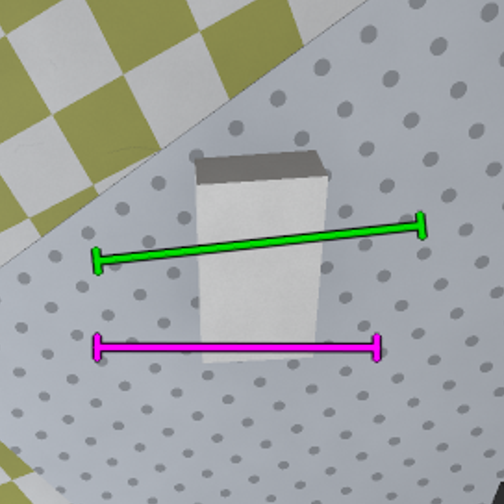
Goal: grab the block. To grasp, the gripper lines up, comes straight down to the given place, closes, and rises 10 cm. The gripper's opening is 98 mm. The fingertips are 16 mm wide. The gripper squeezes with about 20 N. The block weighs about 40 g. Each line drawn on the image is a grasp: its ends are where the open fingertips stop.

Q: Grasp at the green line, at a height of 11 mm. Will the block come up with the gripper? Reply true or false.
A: true
